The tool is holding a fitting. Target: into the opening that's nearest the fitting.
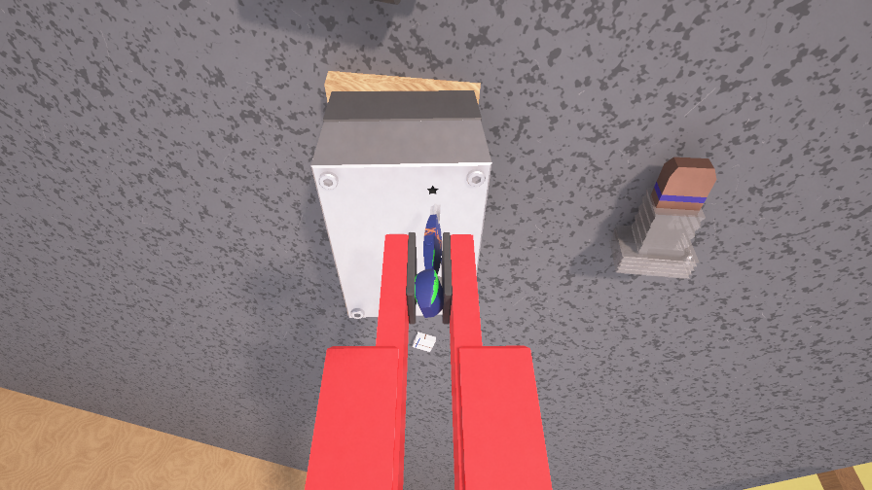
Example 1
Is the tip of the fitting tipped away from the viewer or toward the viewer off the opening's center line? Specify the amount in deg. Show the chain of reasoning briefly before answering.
If it were straight, the fitting would be seen about 40° from end-on
It's seen about 39° from end-on
Its tail end leans 40 - 39 = 1° toward the viewer, so its tip points away from the viewer
Answer: 1 degree away
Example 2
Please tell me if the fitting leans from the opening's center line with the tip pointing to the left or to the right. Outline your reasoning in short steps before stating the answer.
Tip at (436, 206)
30 mm back along its center line: (431, 269)
If it were straight, that would be at (441, 271)
The difference has a component of 10.1 px to the left
At about 3.35 px/mm, that's 10.1 / 3.35 = 3.0 mm
Its tail end leans asin(3.0 / 30) = 6° that way, so its tip points to the right
Answer: right
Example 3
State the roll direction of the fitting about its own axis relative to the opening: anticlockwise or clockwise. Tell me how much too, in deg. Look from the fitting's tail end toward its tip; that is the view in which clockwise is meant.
Can't tell exactly from this view: probably between 8 degrees clockwise and 22 degrees anticlockwise. I'd look again from closer, or from another side.
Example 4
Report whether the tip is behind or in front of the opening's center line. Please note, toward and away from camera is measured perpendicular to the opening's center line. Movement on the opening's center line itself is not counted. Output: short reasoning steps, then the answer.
Tip at (436, 206), opening at (432, 190)
Gap along the axis ≈ 12.2 mm
Pushed straight in, it lands at (434, 185)
Its miss has a component of 4.6 px toward the viewer
Scale that way ≈ 2.14 px/mm
Offset = 4.6 / 2.14 = 2.1 mm
Answer: in front
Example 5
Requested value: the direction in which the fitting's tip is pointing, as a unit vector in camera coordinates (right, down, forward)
[0.05, -0.70, 0.72]
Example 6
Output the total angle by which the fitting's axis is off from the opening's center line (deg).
6
